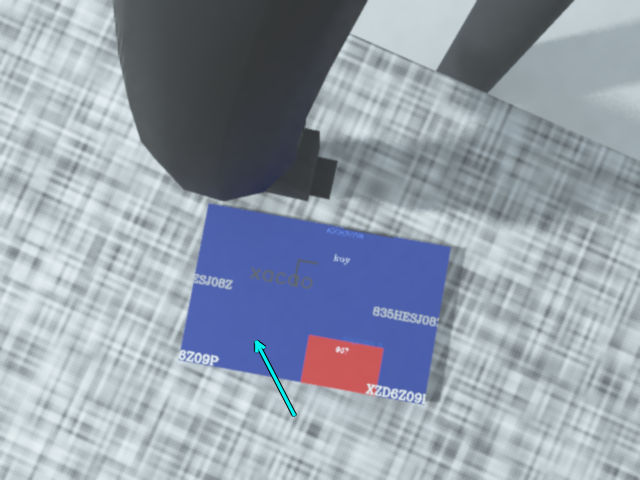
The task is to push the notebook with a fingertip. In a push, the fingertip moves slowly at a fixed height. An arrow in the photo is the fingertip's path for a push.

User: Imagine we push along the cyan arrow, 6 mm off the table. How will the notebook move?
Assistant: It slides, and turns clockwise by about 15° (seen from above).

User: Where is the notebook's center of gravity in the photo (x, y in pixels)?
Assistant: (315, 302)
